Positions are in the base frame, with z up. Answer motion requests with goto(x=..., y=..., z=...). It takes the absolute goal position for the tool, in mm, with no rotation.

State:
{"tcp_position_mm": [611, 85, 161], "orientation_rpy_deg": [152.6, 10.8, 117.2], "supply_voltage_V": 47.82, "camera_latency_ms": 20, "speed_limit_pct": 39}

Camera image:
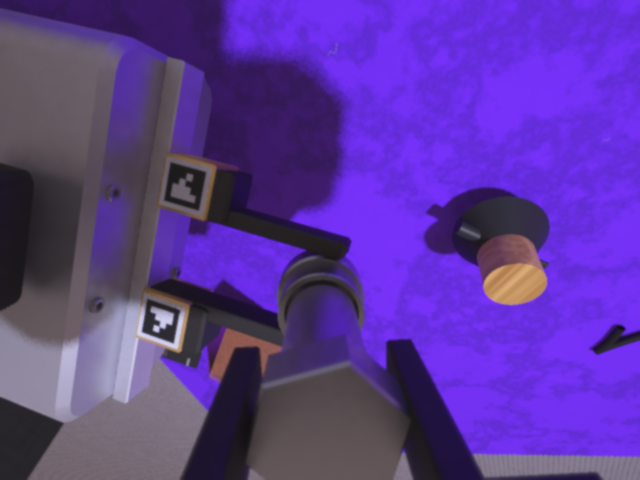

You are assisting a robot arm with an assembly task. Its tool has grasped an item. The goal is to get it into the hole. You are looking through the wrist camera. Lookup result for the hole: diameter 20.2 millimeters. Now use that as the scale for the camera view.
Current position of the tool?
[611, 85, 161]
